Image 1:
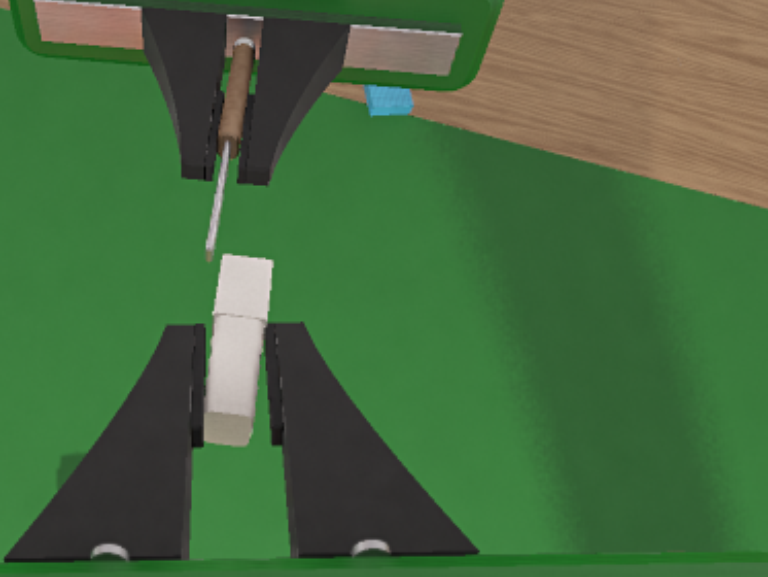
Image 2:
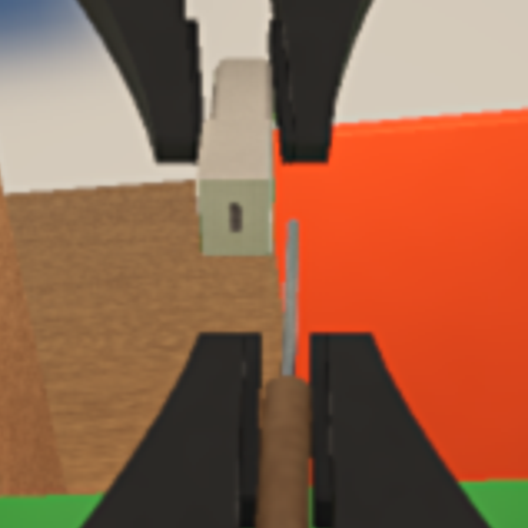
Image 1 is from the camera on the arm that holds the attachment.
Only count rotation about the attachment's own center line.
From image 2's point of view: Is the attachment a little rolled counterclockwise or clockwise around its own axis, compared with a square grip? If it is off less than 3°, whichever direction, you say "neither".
counterclockwise
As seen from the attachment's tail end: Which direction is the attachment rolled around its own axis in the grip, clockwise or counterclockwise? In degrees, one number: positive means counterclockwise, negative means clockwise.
-5
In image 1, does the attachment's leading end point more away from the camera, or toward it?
away
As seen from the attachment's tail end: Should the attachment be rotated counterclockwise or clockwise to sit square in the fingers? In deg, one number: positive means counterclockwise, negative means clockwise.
+5
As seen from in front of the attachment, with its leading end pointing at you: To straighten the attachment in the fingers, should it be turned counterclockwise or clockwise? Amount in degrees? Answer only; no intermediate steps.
clockwise, 5°
